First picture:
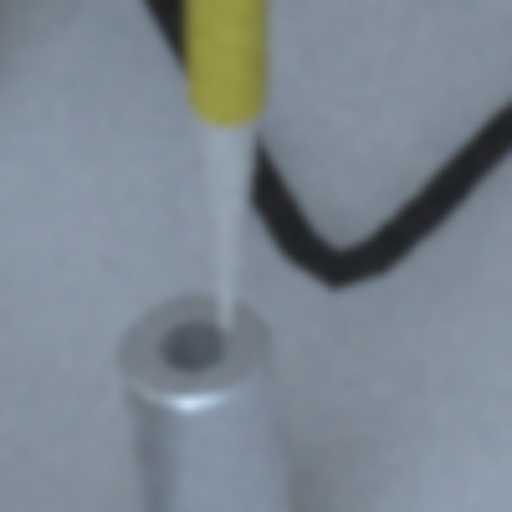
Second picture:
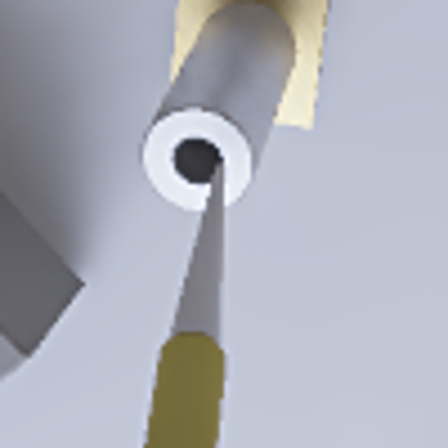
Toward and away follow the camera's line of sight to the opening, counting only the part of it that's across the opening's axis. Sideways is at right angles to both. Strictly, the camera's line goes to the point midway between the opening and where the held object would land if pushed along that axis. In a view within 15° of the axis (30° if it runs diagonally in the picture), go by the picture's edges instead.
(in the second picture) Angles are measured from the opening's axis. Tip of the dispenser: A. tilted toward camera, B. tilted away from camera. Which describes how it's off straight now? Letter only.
A
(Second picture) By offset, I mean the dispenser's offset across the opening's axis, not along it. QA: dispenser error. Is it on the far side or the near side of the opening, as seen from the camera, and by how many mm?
Near side, 1 mm
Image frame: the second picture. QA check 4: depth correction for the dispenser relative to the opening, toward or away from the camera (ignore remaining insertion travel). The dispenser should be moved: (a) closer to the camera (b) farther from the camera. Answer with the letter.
b
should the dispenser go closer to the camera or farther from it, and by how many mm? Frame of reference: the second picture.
farther from the camera, 1 mm
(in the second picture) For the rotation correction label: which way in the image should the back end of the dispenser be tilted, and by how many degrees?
Left, 8°
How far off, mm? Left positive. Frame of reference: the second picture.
-3 mm
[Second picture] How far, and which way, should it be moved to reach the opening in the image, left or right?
3 mm left
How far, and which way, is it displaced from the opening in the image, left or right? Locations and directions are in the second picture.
3 mm right
